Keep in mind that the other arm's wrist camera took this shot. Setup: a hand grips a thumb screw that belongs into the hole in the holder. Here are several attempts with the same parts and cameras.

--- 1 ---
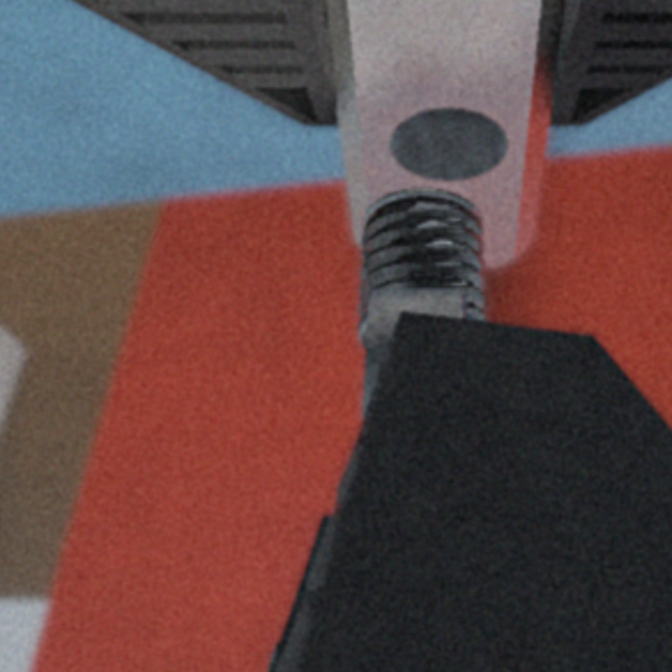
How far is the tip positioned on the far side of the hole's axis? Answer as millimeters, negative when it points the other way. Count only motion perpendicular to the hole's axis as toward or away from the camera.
-4.1
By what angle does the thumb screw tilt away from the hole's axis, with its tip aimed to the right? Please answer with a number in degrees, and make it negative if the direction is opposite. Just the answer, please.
0
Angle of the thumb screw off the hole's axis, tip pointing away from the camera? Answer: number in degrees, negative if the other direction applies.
-2
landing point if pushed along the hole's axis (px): [424, 116]
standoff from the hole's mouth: 10.8 mm

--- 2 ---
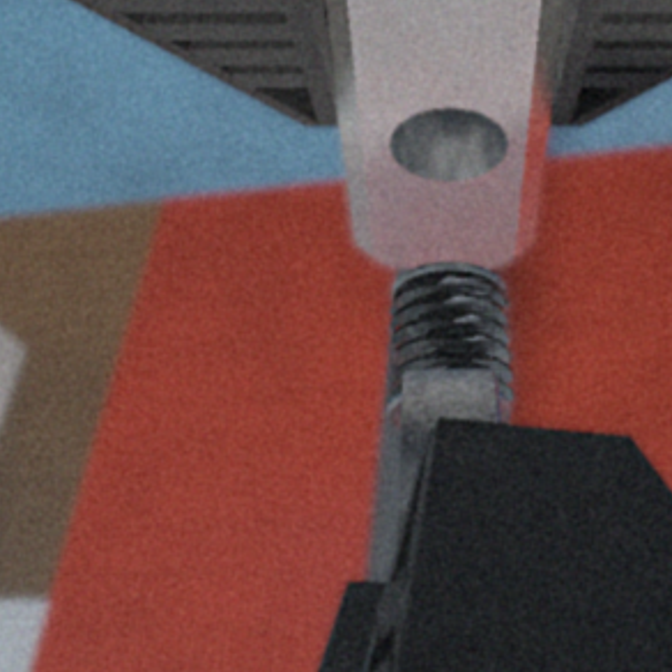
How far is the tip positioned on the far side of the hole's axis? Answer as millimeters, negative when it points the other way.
0.0
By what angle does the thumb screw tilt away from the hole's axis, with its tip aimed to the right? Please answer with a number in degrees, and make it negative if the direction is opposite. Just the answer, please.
0
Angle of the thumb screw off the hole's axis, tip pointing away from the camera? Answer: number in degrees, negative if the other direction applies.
0
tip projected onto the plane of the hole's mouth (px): [448, 146]
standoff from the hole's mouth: 15.0 mm

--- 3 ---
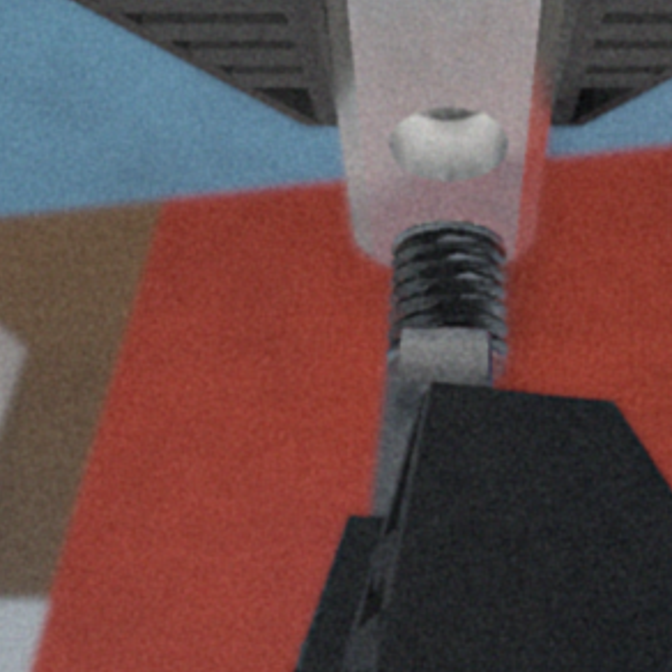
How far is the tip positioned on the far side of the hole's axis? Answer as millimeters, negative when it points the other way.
0.0
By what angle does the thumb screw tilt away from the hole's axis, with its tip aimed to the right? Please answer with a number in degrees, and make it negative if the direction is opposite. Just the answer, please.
+1
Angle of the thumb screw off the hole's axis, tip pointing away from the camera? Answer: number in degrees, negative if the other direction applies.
-5
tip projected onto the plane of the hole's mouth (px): [448, 146]
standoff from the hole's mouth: 10.7 mm

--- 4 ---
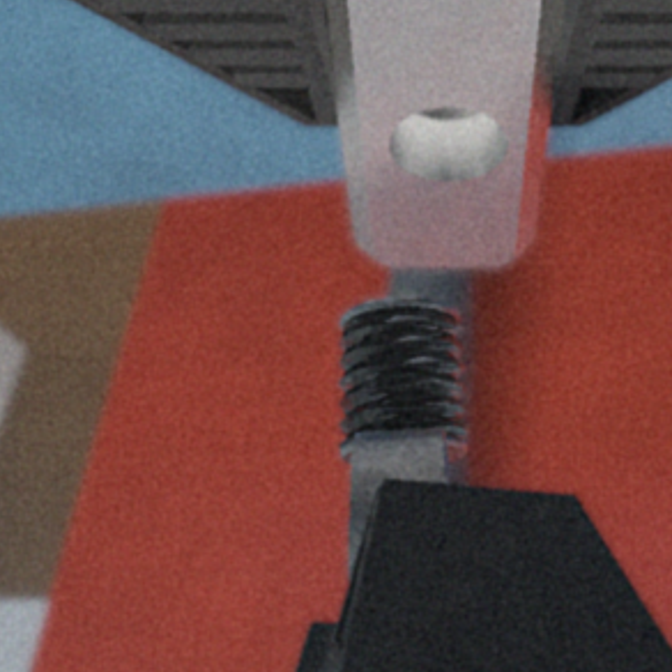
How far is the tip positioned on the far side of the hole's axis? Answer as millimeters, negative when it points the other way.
-0.5
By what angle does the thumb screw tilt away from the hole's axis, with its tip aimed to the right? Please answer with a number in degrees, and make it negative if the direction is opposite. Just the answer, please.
-3
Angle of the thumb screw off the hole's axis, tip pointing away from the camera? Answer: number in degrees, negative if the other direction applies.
-9
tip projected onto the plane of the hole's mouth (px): [405, 142]
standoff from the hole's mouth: 17.7 mm

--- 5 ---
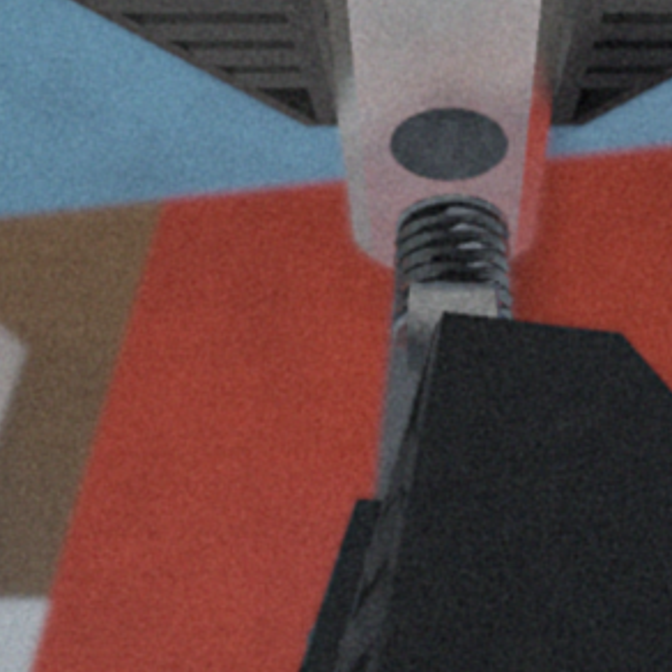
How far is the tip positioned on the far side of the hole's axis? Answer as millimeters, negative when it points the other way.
+0.1
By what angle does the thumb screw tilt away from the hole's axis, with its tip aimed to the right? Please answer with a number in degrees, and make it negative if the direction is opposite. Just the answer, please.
0
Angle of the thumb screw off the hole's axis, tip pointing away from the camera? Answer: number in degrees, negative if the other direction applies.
0
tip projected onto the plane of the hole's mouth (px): [451, 146]
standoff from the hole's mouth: 8.5 mm
